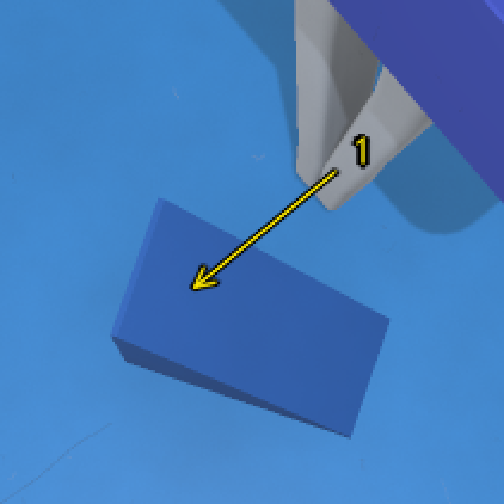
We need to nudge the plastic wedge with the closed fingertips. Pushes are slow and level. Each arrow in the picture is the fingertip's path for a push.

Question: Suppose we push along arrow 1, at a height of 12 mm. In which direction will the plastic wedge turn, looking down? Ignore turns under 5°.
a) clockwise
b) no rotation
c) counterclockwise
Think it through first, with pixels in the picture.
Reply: The push goes from (335, 172) to (194, 287).
In the picture, it goes mostly left.
The center of mass is at (225, 320).
The push's line passes above the center of mass.
Pushing left, above the center of mass, turns it counterclockwise.
Answer: c
